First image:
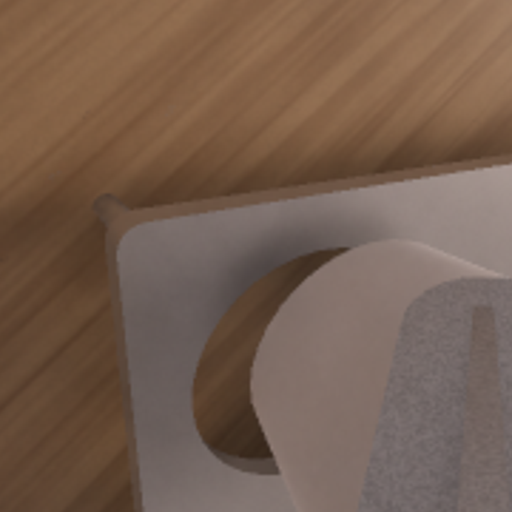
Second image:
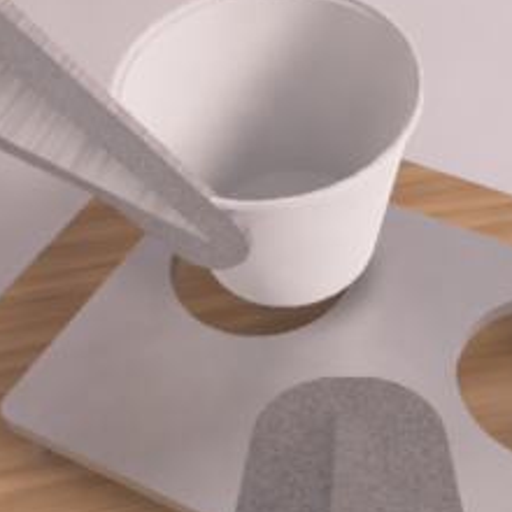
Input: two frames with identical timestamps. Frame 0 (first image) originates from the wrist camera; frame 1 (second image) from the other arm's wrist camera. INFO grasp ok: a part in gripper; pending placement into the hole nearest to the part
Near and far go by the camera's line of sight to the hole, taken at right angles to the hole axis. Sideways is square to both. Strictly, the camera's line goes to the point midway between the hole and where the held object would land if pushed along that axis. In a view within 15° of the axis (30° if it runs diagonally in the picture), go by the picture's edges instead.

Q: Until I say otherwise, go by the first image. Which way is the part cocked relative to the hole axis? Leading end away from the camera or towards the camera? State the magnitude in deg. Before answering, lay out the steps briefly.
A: If it were straight, the part would be seen about 45° from end-on
It's seen about 50° from end-on
Its tail end leans 50 - 45 = 5° away from the camera, so its leading end points towards the camera
So: towards, 5°

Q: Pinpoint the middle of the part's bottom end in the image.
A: (362, 346)

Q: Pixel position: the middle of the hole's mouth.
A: (317, 364)

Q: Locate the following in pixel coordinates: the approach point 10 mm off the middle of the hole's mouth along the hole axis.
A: (341, 387)

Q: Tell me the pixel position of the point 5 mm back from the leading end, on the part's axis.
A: (376, 358)

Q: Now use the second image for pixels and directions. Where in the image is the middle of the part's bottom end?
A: (289, 234)

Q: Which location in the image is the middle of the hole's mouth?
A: (262, 262)

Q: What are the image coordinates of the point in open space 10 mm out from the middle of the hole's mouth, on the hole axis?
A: (259, 240)

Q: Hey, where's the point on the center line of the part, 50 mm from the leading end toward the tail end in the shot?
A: (270, 112)

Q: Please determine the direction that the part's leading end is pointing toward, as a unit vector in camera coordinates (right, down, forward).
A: [0.04, 0.55, 0.83]

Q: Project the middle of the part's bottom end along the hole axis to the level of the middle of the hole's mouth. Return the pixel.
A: (291, 253)

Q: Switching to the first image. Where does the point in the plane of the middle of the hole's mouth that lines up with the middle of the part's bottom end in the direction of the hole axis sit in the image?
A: (342, 329)
